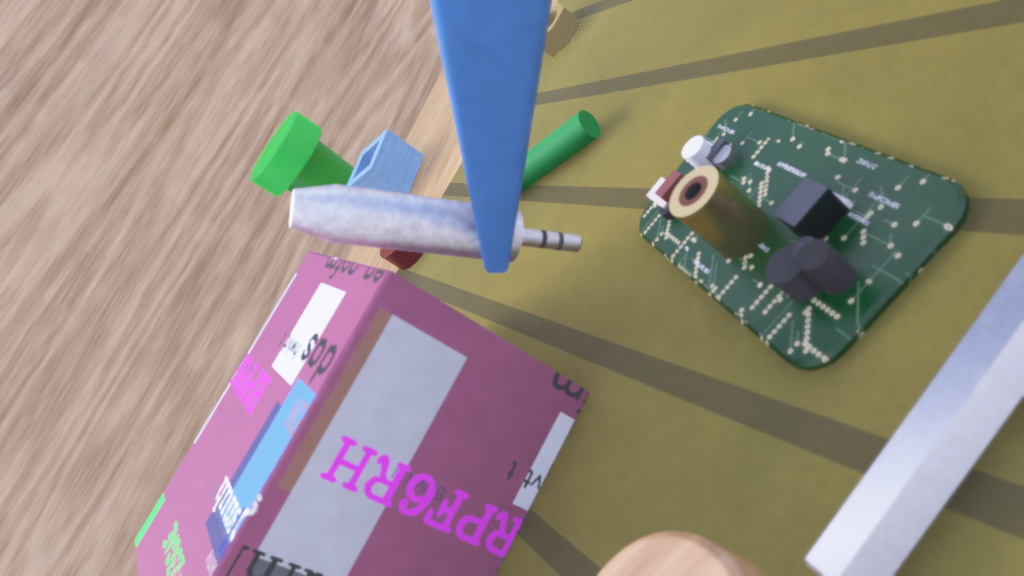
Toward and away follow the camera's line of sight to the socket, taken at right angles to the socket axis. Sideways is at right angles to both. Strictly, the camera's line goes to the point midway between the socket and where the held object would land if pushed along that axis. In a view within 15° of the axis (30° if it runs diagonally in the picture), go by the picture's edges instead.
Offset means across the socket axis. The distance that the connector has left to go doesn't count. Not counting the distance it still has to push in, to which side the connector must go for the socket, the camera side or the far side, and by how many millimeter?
To the camera side, 12 mm.

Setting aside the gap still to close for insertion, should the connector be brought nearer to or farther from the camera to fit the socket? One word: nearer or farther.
nearer

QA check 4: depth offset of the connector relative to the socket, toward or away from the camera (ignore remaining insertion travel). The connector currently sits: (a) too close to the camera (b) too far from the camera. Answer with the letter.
b

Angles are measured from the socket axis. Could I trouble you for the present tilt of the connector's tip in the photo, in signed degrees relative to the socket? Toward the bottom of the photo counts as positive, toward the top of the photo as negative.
-26°

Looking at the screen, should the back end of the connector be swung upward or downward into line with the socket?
upward

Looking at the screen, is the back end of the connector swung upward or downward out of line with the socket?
downward

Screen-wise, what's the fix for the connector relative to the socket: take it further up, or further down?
Take it further up on the screen.
